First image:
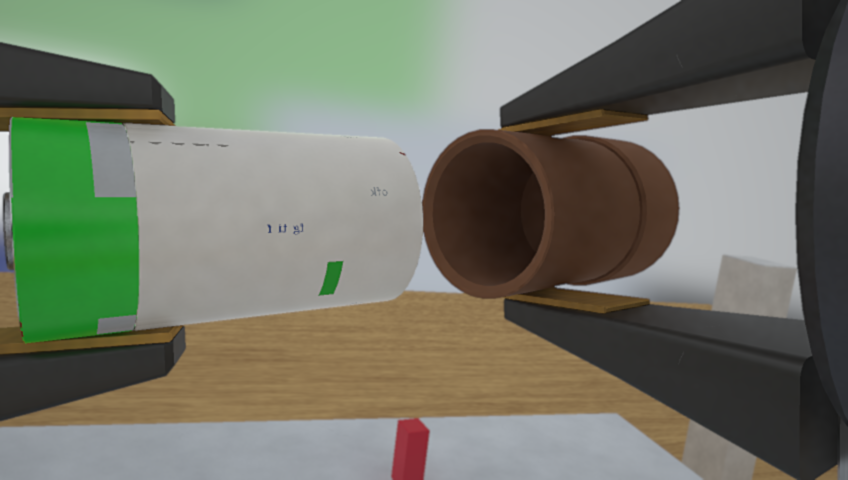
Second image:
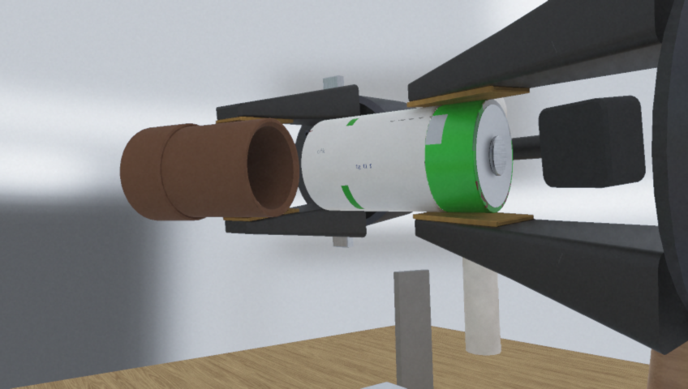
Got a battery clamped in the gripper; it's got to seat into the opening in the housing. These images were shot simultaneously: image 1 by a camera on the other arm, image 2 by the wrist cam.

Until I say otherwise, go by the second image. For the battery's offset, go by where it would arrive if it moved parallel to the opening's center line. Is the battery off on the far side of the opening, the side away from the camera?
No
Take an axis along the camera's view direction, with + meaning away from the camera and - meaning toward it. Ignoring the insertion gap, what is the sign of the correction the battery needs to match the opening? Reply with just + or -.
+
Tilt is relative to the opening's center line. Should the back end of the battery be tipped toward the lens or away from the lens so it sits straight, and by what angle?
Away from the lens, 12°
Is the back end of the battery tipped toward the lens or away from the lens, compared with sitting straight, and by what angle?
Toward the lens, 12°
